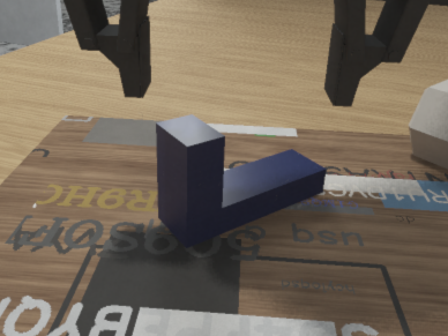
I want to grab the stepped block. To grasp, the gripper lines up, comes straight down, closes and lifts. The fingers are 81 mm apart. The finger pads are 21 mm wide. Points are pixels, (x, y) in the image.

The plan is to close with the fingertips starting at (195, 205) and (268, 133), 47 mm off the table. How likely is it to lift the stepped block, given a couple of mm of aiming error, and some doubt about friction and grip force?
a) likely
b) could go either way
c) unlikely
c
